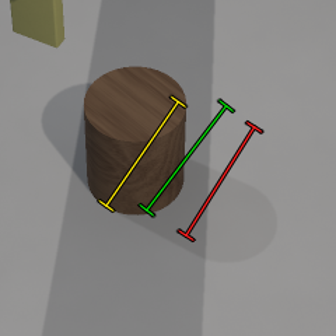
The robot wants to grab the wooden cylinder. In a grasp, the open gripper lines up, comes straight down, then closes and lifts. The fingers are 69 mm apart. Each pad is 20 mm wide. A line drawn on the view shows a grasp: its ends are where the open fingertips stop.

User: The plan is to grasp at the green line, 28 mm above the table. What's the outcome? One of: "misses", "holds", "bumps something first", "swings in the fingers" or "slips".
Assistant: slips
